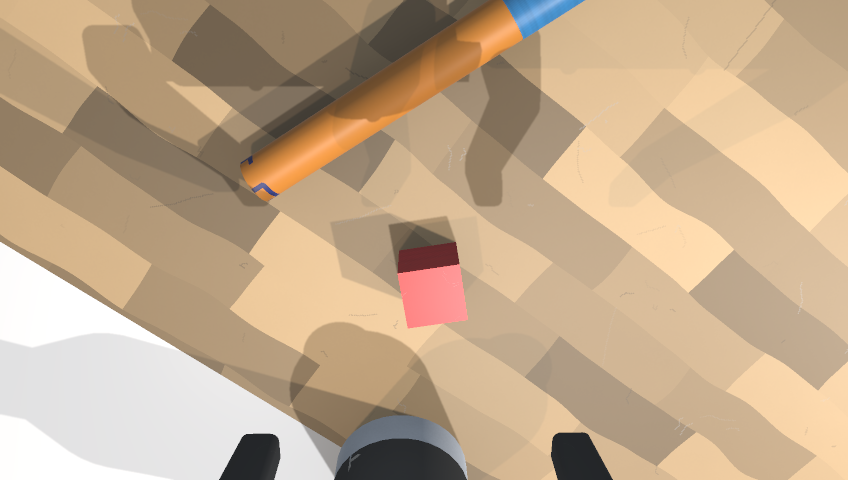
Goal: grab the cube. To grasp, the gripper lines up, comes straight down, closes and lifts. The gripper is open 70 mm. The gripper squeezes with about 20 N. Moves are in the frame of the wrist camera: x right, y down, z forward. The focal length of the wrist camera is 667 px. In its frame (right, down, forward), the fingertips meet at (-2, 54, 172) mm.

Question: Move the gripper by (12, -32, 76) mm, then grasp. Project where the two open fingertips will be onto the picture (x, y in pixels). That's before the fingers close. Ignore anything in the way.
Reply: (356, 298) and (545, 298)

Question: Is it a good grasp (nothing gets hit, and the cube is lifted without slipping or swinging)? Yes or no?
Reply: Yes
